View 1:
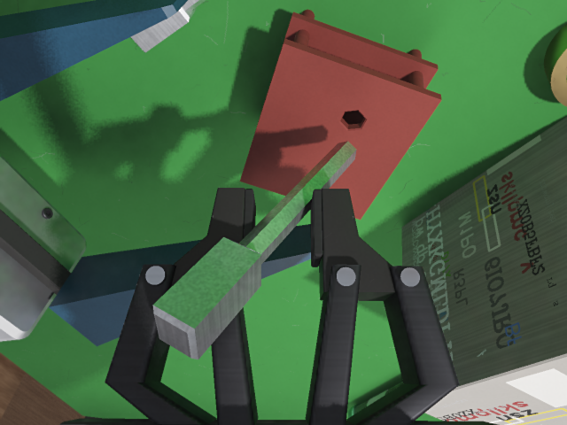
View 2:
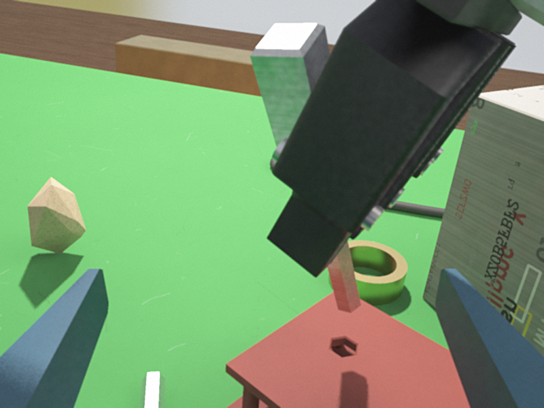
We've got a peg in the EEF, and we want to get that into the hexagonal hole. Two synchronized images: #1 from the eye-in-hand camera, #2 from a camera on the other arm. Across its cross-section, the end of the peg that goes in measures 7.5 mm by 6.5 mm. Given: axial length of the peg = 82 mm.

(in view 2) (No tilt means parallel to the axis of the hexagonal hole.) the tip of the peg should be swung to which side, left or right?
left
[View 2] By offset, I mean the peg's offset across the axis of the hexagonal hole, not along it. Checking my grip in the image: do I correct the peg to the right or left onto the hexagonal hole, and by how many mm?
Right, 0.8 mm
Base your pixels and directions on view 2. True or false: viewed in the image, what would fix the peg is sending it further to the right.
True
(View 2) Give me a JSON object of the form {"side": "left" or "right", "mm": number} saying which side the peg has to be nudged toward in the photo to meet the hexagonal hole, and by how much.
{"side": "right", "mm": 0.8}
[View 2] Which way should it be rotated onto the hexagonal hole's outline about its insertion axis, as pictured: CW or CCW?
CW
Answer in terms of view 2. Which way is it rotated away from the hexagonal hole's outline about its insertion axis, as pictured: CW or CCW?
CCW
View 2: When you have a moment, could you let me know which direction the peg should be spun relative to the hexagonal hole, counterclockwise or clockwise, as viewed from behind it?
Clockwise
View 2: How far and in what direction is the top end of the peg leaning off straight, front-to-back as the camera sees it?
20° toward the camera
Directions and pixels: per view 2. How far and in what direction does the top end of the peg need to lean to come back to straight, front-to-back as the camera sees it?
20° away from the camera
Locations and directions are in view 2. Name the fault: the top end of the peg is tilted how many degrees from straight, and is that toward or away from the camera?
20 degrees toward the camera
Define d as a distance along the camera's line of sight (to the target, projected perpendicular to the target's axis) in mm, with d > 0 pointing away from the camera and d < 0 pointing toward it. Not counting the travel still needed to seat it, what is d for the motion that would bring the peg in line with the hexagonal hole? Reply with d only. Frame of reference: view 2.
0.8
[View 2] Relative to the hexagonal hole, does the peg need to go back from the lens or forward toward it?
Back from the lens, 0.8 mm.
